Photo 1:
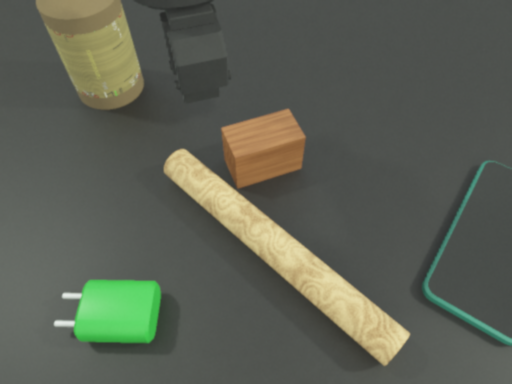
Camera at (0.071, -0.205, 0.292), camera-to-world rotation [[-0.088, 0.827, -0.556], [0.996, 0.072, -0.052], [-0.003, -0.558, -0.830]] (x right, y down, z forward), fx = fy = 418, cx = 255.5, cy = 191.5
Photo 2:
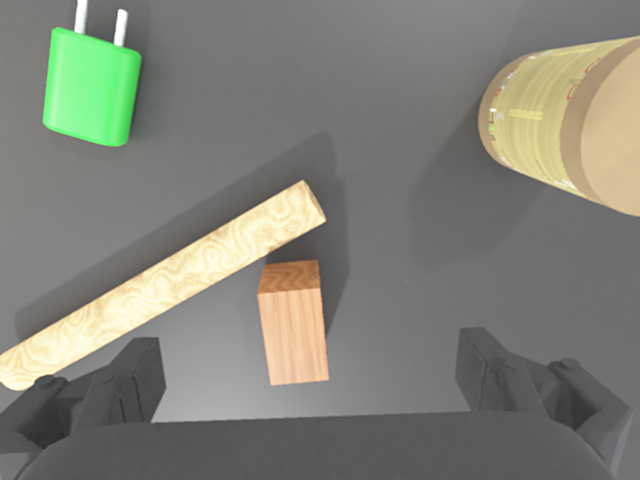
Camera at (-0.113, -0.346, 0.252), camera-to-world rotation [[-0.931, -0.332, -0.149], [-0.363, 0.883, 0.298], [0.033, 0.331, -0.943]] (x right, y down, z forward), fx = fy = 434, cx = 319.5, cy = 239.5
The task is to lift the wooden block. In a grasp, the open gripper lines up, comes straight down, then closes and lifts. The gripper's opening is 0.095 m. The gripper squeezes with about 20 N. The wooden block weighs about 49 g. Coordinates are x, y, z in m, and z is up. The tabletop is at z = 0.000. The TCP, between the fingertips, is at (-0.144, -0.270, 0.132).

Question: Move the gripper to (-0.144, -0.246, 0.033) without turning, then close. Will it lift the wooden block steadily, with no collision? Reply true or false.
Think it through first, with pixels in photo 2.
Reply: Open fingertips: (206, 290) and (378, 285)
Their height above the table: 0.033 m
Way in: clear.
The fingers overlap it by 0.007 m from their tips.
Width at the pads: 0.033 m
Once gripped, the pads press on it head-on.
Weight: about 49 g
Center of mass: (295, 320), 0.026 m horizontally from the middle of where it's gripped
The pads can hold that.
Answer: true

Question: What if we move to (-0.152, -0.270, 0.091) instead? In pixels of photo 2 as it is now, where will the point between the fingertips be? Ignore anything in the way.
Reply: (327, 305)

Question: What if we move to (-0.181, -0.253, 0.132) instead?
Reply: (392, 429)

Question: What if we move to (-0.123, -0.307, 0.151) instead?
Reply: (285, 258)

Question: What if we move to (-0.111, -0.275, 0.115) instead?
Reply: (226, 289)

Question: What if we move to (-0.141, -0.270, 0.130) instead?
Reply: (302, 350)

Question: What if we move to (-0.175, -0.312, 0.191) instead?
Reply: (563, 410)

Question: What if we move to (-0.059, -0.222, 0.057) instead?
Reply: (112, 294)
